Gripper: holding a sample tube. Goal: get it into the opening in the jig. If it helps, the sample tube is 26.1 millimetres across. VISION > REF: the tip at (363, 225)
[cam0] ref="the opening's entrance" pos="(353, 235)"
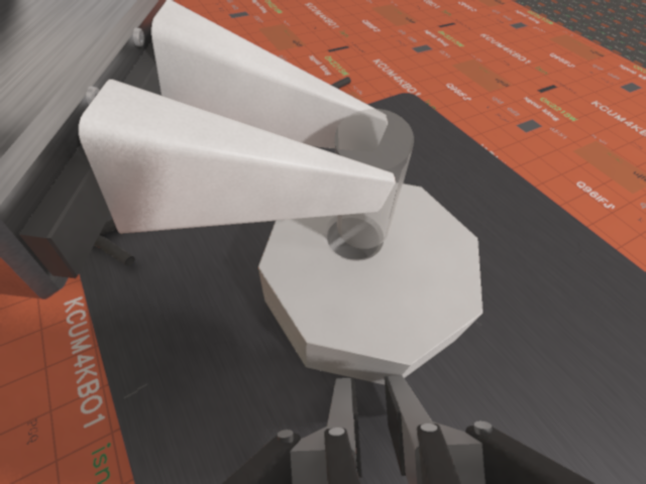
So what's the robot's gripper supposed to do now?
Tilt the sample tube's upper end 3° right and 12° farther from the camera, pivoting on its tip. Move the sample tube 3.8 mm left and 1.1 mm closer to the camera. Then slide it straight in.
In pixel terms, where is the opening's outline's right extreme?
(379, 241)
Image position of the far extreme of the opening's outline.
(357, 216)
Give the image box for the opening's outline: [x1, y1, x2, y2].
[327, 215, 379, 257]
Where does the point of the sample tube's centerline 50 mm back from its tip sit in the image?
(371, 160)
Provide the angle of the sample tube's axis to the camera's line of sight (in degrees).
28°
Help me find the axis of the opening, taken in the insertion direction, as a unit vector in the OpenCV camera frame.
[-0.05, 0.57, 0.82]
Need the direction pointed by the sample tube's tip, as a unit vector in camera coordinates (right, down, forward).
[0.05, 0.40, 0.92]
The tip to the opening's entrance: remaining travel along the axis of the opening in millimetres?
8.0 mm
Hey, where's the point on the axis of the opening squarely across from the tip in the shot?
(355, 225)
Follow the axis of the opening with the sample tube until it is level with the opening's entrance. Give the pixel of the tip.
(361, 235)
